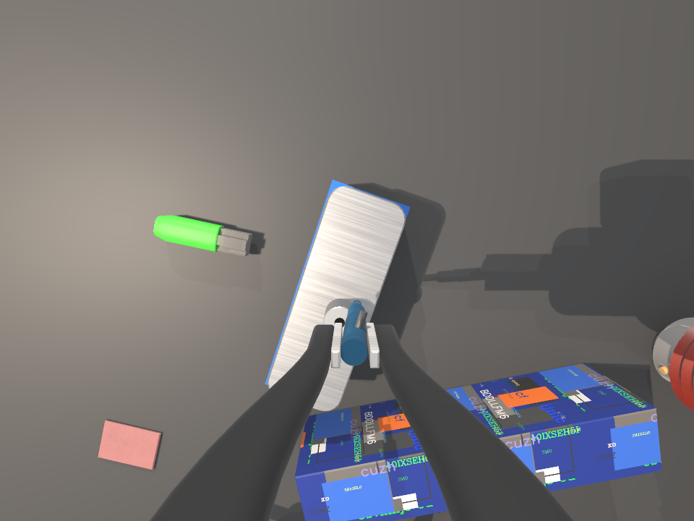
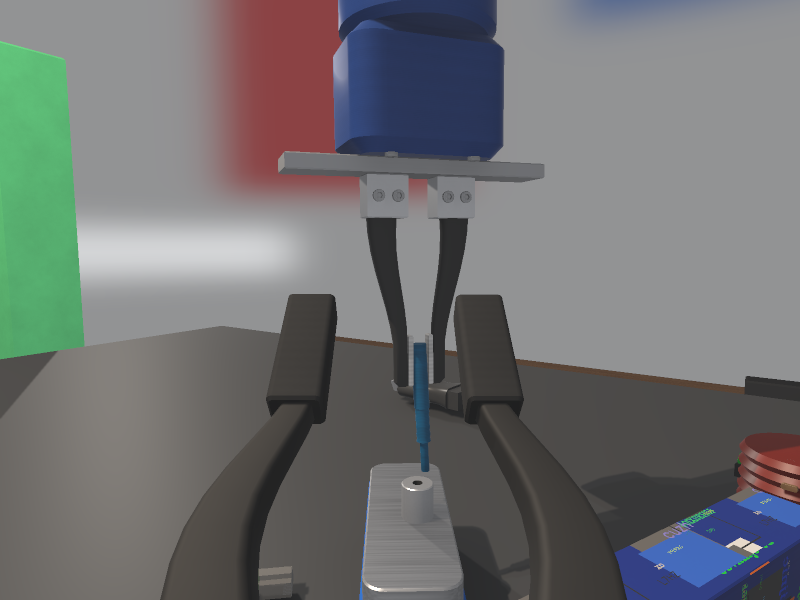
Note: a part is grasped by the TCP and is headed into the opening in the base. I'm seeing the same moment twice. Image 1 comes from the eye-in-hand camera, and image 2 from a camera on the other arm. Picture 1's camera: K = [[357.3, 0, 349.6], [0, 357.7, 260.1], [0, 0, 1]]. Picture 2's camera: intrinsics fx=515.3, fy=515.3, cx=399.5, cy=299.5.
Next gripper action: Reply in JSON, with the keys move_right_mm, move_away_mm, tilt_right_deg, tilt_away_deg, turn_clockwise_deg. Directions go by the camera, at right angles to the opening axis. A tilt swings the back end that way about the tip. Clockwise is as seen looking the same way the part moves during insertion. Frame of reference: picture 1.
{"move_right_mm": -7.0, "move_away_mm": 7.7, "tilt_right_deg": 2, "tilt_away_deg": 2, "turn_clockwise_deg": 0}
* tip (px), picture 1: (356, 304)
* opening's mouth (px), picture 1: (339, 322)
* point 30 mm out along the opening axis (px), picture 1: (337, 351)
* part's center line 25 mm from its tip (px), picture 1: (355, 320)
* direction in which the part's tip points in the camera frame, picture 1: [0.03, -0.09, 1.00]
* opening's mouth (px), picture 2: (417, 482)
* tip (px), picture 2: (425, 470)
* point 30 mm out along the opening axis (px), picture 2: (417, 411)
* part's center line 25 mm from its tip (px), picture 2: (422, 413)
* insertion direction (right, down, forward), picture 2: [0.00, 0.99, 0.10]
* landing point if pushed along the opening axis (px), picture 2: (425, 472)
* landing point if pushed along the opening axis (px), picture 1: (356, 303)
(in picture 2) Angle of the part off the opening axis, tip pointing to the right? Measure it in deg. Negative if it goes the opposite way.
3.2
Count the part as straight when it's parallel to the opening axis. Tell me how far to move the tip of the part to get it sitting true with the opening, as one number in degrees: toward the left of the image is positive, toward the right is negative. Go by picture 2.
3.2°
